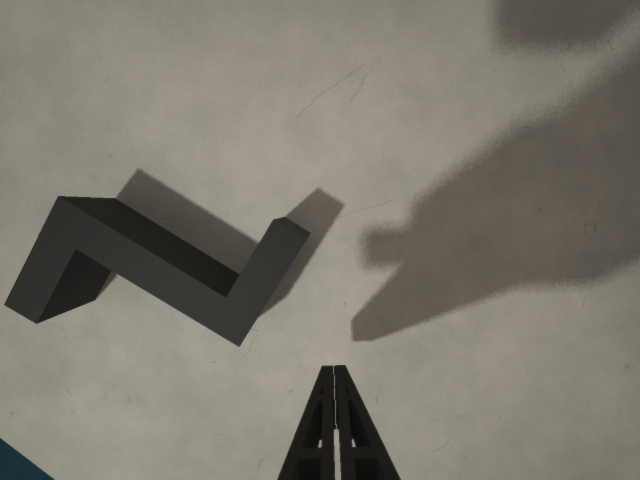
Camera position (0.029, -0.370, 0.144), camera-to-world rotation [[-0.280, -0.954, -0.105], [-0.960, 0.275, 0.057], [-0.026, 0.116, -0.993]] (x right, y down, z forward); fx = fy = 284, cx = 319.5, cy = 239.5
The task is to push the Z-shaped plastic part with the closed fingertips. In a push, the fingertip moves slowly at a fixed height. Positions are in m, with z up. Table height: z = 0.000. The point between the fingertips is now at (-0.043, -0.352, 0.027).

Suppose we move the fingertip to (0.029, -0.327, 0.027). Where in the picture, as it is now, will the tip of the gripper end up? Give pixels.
(229, 235)

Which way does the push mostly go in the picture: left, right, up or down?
up

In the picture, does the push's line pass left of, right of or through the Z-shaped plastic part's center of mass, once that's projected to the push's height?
Right of it

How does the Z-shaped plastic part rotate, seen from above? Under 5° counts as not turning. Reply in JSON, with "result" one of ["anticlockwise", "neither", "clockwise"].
{"result": "anticlockwise"}

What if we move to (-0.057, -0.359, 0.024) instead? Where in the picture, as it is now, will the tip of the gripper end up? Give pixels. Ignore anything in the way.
(358, 398)

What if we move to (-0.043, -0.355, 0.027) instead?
(341, 376)
